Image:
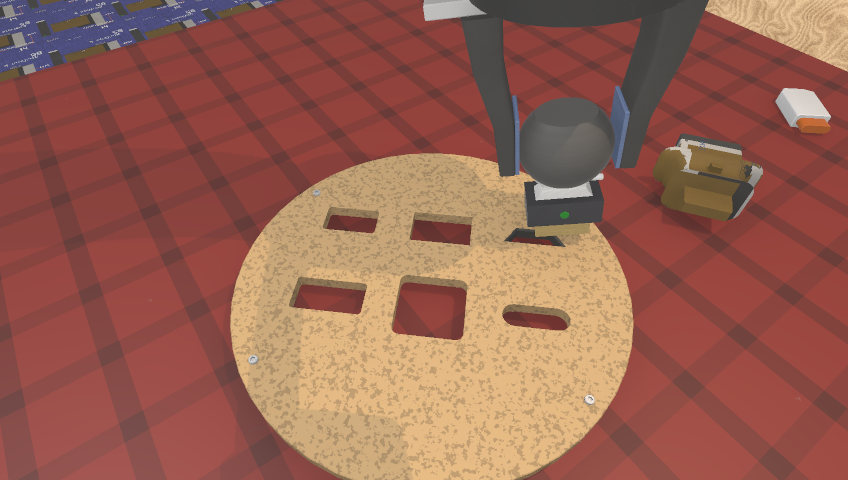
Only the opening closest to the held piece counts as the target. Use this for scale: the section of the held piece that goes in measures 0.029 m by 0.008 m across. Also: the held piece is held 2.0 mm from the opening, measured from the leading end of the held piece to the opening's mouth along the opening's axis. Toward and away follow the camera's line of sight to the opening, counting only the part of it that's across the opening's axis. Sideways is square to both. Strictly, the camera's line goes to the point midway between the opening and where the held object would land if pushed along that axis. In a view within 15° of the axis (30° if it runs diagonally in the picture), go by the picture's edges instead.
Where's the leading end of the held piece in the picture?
(560, 230)

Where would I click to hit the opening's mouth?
(534, 236)

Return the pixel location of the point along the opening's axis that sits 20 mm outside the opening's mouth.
(540, 212)

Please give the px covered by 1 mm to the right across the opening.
1.8

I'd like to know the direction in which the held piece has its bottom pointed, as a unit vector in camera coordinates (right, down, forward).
[0.16, 0.70, 0.69]

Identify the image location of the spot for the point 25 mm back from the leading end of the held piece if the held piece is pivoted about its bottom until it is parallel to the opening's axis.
(570, 198)

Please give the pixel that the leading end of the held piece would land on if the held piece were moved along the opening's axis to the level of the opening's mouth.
(560, 232)

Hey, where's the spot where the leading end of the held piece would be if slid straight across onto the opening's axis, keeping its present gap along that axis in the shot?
(535, 234)

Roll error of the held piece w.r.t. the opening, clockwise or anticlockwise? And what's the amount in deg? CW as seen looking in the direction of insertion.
4° anticlockwise

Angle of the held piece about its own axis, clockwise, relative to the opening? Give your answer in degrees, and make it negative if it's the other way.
-4

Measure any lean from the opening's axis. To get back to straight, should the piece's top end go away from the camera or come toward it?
Toward

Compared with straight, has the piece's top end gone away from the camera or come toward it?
Away

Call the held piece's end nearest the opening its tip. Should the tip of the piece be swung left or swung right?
It should be swung left.

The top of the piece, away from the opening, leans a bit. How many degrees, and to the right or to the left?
10° to the left

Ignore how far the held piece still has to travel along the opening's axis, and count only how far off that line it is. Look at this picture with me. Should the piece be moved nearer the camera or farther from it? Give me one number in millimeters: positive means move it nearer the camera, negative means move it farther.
+7.9 mm

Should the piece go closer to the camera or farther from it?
Closer
